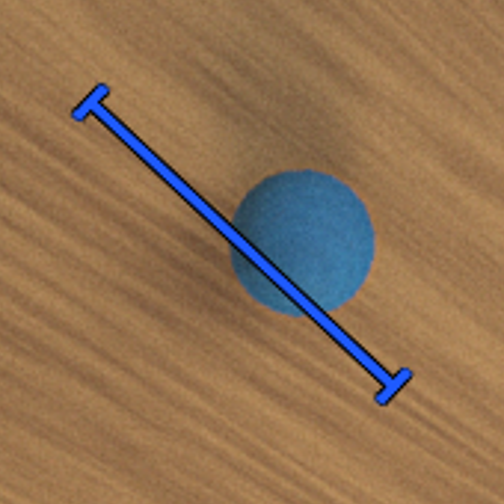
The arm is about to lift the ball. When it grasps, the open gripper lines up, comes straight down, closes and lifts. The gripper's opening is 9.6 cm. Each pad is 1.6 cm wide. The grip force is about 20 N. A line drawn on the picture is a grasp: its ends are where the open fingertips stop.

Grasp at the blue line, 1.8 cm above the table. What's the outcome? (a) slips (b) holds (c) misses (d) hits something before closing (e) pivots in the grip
b
